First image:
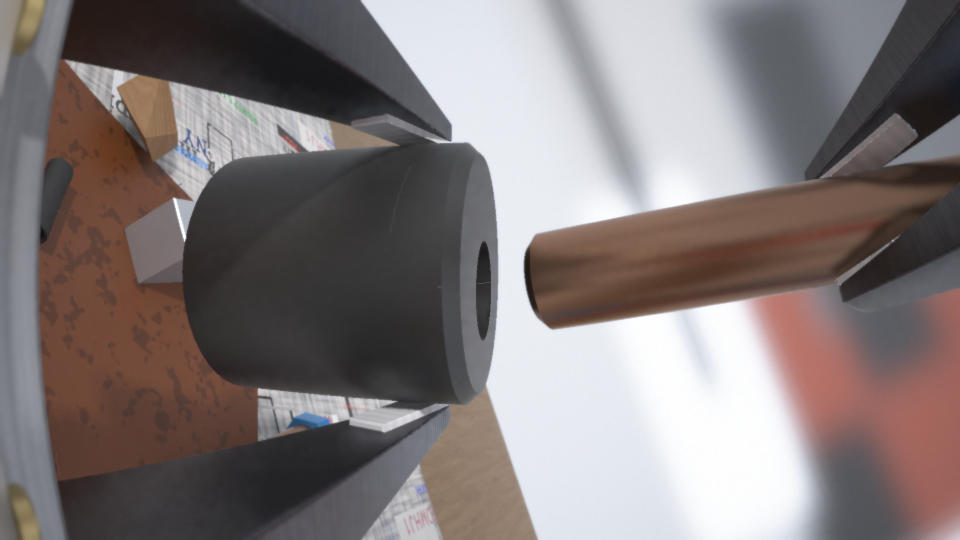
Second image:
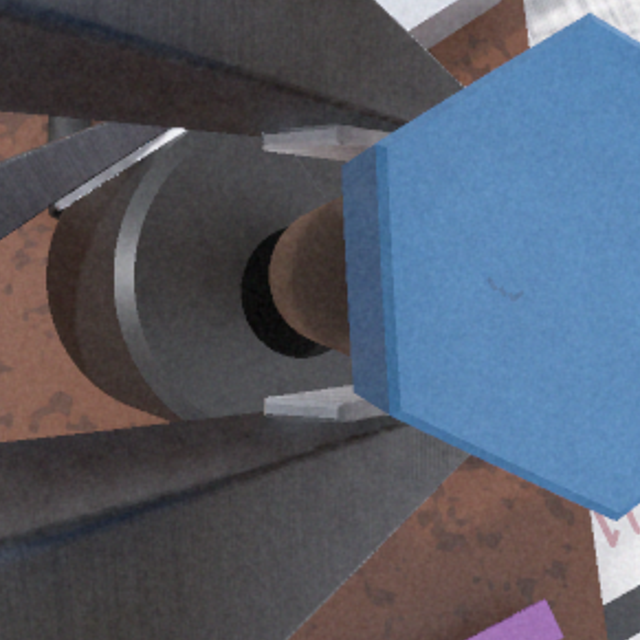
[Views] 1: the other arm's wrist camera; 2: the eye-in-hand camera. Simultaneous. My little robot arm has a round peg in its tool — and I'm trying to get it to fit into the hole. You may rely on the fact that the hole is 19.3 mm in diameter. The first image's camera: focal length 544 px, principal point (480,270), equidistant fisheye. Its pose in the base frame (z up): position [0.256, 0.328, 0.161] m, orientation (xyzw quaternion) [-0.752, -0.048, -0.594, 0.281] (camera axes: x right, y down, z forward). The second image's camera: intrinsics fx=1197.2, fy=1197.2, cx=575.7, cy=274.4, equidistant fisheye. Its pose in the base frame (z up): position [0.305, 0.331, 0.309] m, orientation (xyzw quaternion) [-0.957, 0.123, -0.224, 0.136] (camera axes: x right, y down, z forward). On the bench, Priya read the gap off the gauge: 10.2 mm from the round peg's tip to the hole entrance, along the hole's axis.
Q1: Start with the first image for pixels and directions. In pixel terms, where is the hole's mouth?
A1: (484,290)
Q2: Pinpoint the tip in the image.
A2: (537,282)
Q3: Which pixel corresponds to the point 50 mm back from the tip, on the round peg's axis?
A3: (796,237)
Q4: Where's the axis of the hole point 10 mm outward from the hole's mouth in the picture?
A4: (535,291)
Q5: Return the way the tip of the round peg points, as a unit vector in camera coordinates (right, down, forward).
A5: [-0.90, 0.17, 0.40]
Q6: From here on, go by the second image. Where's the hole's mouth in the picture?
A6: (302,291)
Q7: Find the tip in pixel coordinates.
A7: (336,275)
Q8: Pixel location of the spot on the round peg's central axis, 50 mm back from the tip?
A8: (404,273)
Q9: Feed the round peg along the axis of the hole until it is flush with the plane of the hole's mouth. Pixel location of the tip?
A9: (306,275)
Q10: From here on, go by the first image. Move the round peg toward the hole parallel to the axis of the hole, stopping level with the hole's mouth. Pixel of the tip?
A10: (485,282)
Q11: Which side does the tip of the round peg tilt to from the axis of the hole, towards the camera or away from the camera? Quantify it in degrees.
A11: Away, 14.9°
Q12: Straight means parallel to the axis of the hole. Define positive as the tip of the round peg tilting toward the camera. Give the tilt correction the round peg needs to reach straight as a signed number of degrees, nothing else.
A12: 14.9
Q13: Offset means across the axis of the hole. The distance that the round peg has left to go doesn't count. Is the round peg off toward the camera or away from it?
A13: away
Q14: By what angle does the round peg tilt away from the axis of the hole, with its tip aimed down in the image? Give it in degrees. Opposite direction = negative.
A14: 9.4
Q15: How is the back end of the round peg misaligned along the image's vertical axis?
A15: Tilted up
